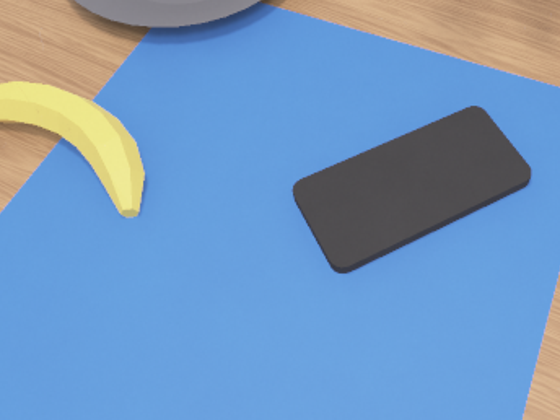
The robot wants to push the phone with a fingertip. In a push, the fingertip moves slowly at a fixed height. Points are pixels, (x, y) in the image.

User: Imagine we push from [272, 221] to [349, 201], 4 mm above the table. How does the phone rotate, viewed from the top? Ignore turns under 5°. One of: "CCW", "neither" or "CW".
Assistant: neither
